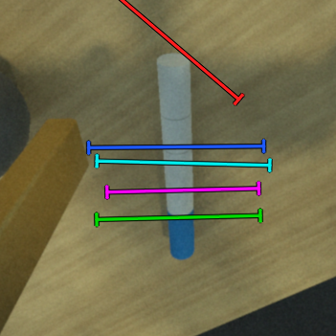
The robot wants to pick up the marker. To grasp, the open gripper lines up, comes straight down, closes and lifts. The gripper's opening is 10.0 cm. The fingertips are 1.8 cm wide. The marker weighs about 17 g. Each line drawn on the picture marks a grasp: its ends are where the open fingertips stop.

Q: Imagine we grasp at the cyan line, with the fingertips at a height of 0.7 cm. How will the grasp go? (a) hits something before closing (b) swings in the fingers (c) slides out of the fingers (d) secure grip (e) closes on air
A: d
